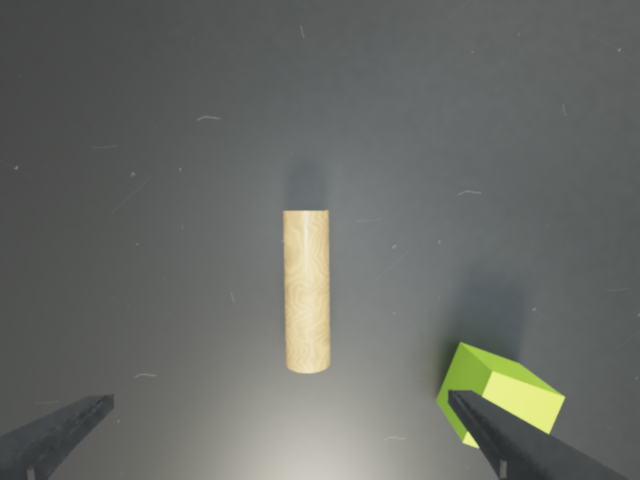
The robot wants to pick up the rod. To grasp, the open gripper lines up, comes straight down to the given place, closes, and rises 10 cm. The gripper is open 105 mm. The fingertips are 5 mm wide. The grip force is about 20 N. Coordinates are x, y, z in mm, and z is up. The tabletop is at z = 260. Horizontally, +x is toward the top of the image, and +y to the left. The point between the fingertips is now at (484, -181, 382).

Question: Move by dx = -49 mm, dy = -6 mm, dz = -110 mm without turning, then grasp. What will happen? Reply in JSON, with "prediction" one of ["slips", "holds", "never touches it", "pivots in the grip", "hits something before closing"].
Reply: {"prediction": "never touches it"}

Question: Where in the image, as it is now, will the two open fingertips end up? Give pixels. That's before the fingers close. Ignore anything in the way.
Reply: (224, 382) and (388, 380)

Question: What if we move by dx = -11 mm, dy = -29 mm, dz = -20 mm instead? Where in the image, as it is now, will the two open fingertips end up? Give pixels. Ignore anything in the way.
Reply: (224, 400) and (502, 396)

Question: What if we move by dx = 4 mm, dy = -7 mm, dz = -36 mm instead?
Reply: (178, 346) and (430, 343)
